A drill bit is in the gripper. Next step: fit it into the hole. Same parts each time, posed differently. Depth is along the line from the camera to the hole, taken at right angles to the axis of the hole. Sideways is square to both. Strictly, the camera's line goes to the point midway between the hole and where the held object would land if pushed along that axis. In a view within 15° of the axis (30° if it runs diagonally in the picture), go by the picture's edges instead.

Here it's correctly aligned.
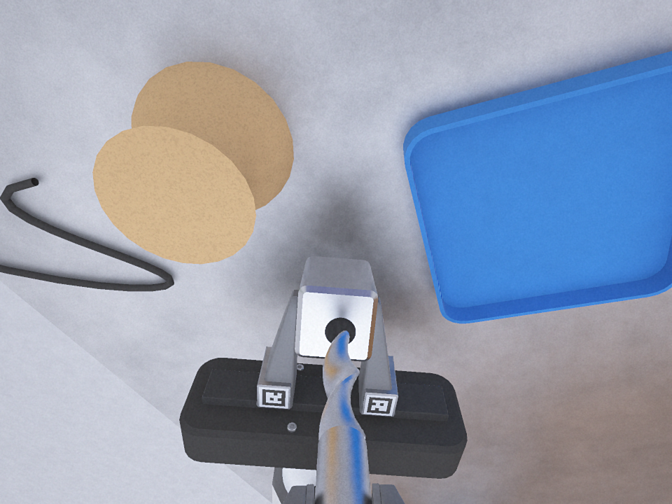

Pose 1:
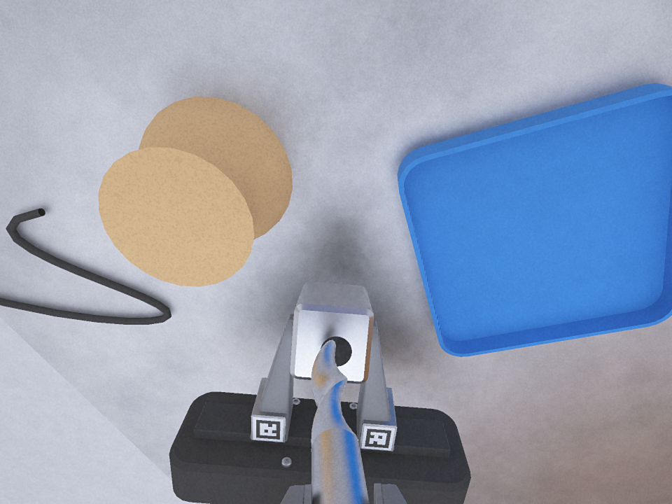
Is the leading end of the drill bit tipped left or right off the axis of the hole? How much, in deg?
Left, 3.9°

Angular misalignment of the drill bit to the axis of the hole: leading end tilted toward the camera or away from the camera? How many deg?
Toward, 4.3°

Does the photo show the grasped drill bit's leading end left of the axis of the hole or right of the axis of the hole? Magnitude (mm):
Left, 4 mm
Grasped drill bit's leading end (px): (327, 354)
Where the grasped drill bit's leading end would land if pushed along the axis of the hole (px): (327, 347)
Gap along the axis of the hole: 8 mm

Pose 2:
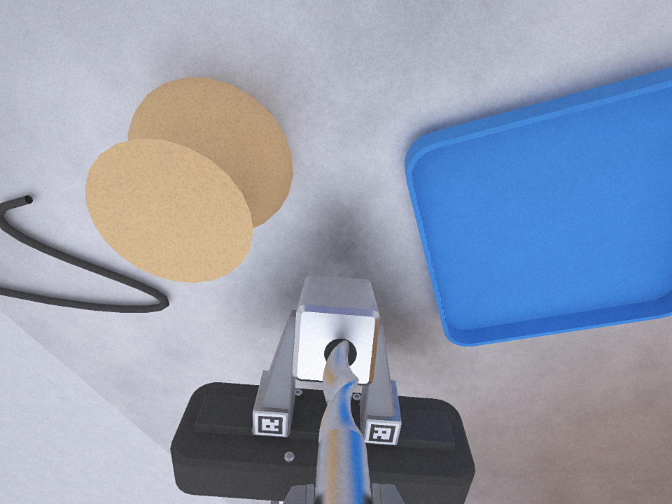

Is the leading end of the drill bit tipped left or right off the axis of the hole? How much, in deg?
Left, 0.1°

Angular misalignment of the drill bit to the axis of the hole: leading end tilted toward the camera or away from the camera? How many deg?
0.0°

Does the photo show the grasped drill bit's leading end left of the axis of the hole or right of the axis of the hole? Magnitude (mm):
0 mm
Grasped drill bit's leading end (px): (340, 354)
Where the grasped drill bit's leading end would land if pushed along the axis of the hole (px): (340, 353)
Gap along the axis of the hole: 1 mm

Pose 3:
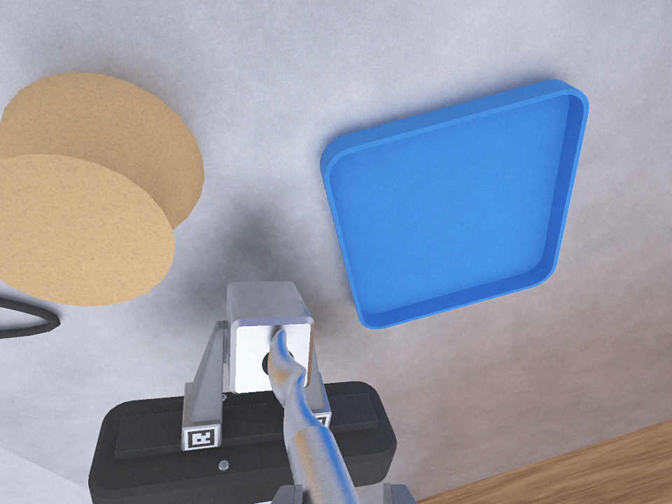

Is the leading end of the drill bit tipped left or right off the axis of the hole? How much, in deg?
Left, 0.3°

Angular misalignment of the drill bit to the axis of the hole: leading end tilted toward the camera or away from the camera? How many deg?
Toward, 1.2°
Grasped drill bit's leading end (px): (277, 344)
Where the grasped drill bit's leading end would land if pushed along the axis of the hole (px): (276, 339)
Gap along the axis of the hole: 4 mm

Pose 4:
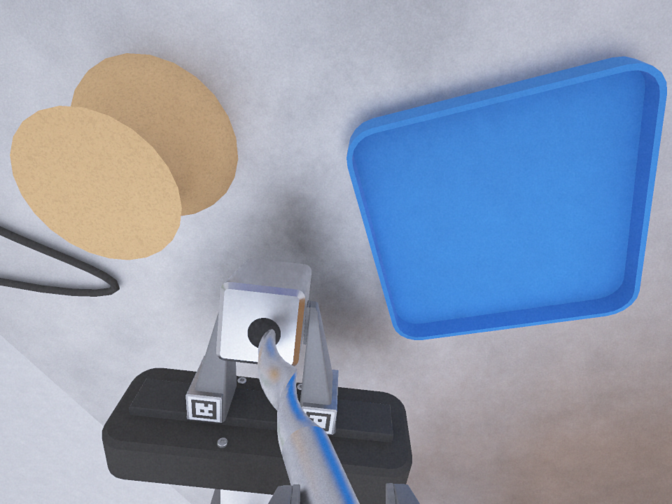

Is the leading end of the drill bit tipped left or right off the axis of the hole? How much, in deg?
Left, 20.2°

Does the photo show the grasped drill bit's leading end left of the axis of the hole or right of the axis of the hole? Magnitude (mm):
Right, 2 mm
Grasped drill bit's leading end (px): (266, 344)
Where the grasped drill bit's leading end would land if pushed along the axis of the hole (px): (268, 339)
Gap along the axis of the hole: 4 mm

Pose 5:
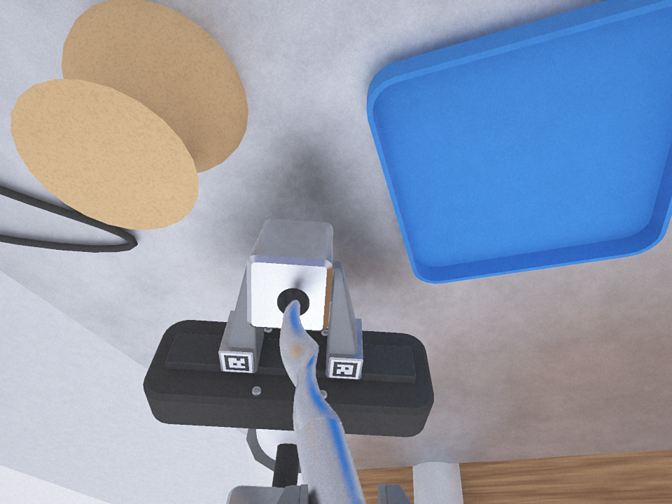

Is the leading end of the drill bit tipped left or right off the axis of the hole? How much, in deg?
Left, 13.7°

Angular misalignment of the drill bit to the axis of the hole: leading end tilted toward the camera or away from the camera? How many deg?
Toward, 1.4°

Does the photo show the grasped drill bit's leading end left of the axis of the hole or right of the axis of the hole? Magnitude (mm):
0 mm
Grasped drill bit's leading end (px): (291, 313)
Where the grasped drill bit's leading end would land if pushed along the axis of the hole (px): (293, 302)
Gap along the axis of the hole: 8 mm

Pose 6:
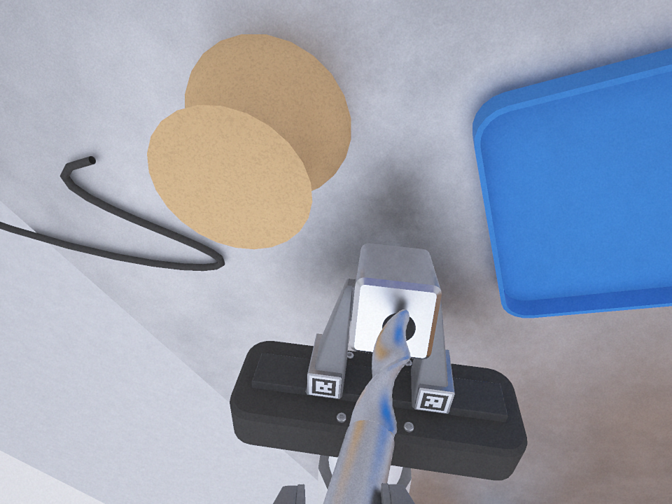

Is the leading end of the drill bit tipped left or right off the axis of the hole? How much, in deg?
Right, 10.2°

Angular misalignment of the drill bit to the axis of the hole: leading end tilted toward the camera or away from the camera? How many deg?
Toward, 4.4°

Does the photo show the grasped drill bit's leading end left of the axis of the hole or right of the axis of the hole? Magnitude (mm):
Right, 1 mm
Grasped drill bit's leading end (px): (399, 322)
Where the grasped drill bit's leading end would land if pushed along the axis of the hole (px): (399, 317)
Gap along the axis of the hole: 4 mm

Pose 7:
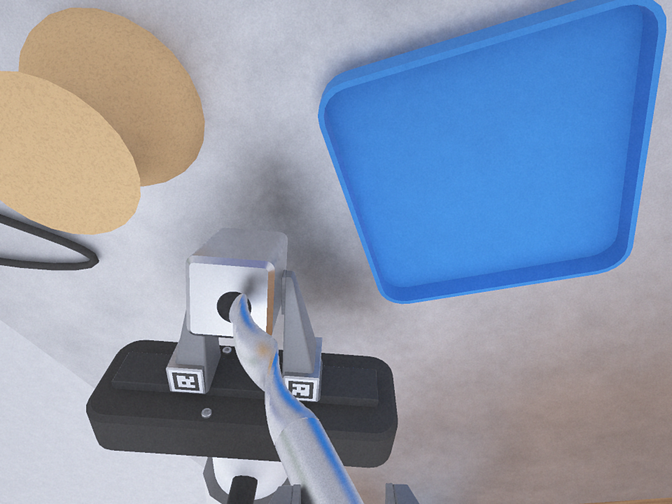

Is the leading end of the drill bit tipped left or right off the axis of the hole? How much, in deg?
Left, 31.2°

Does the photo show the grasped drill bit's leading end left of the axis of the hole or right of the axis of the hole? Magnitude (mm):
Right, 1 mm
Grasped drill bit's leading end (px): (238, 308)
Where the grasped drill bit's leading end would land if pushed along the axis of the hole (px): (242, 299)
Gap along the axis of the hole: 8 mm
